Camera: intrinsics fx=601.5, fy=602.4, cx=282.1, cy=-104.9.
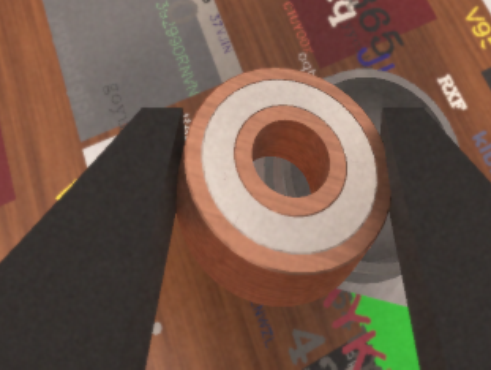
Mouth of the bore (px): [374, 163]
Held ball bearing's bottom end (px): [274, 192]
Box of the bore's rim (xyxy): [290, 77, 456, 263]
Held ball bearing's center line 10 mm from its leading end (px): [288, 163]
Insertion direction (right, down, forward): [-0.14, 0.49, 0.86]
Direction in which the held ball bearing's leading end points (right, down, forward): [-0.23, 0.77, 0.59]
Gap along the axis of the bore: 16.4 mm
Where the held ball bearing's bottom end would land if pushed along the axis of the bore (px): [263, 198]
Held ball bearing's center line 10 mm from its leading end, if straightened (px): [282, 188]
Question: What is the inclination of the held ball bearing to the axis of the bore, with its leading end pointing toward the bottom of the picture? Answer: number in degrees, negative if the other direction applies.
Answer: 22
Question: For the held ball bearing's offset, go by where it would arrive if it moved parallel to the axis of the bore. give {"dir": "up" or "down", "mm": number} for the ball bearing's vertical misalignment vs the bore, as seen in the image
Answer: {"dir": "down", "mm": 6.7}
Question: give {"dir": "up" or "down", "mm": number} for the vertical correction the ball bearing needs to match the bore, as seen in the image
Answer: {"dir": "up", "mm": 6.7}
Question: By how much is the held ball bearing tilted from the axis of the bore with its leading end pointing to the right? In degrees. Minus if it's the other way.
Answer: -6
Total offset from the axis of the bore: 24.3 mm
